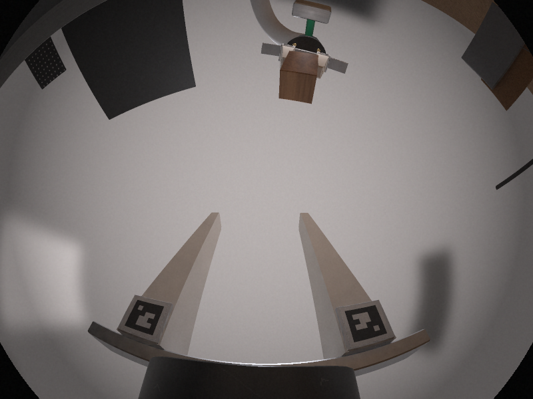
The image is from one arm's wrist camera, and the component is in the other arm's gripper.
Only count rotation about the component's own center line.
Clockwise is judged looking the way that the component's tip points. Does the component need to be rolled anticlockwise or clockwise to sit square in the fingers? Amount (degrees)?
Anticlockwise, 5.5°
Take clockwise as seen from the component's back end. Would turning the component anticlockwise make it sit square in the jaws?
Yes
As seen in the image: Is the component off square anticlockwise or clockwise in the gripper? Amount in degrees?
Anticlockwise, 5.5°
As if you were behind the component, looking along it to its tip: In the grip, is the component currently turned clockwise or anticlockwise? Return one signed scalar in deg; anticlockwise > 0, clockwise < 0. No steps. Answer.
-5.5
